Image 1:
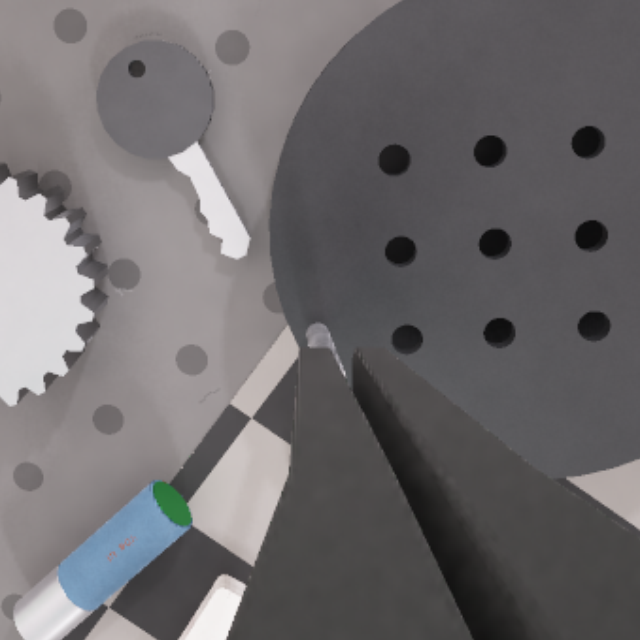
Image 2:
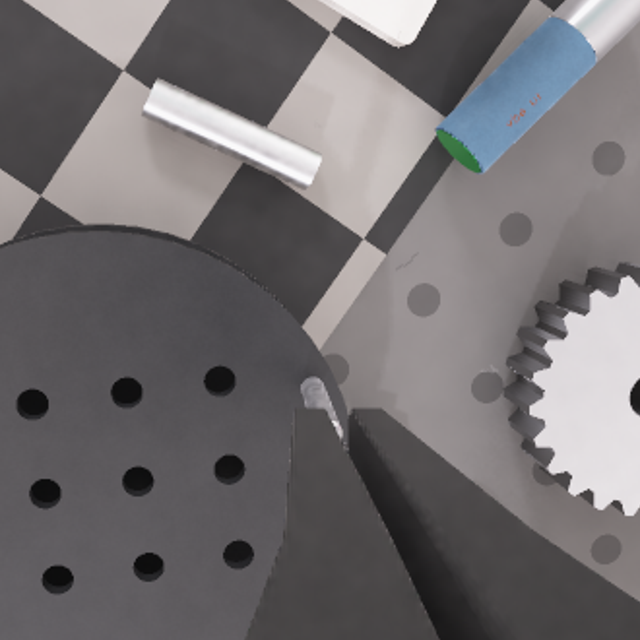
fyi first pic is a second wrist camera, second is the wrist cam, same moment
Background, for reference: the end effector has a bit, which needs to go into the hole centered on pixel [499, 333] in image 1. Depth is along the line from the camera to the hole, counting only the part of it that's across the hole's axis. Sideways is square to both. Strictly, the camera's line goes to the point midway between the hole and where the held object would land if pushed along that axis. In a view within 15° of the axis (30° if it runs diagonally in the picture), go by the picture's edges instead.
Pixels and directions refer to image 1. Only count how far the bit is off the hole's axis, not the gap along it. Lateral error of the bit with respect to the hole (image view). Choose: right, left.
Left

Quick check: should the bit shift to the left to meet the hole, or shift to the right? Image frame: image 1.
It should shift to the right.

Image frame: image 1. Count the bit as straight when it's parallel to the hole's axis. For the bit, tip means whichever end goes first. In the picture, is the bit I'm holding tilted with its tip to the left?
Yes

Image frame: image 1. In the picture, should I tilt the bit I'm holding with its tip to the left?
No
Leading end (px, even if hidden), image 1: (317, 333)
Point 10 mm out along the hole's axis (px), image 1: (510, 347)
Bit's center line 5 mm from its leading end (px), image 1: (319, 340)
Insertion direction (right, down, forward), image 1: [0.09, -0.18, 0.98]
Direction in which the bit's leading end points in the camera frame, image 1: [0.00, -0.17, 0.98]
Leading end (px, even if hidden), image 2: (312, 387)
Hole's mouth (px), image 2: (126, 392)
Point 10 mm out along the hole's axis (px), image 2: (126, 406)
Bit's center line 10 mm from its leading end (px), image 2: (317, 401)
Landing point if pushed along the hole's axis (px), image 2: (311, 385)
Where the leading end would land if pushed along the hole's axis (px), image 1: (317, 331)
